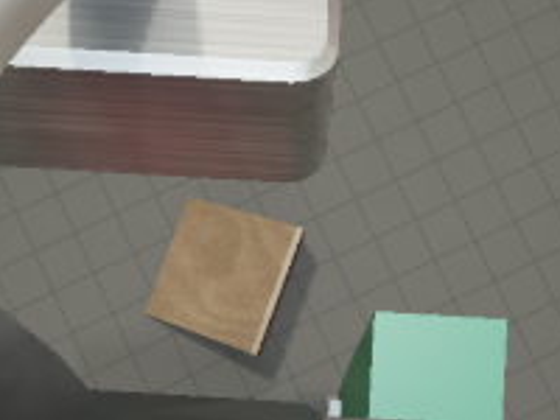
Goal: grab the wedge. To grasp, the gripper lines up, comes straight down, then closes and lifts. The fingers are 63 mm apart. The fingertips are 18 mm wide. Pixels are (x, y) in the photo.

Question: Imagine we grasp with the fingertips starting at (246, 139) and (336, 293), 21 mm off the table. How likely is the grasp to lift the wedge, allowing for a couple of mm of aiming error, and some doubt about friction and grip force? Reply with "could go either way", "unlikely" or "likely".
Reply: unlikely
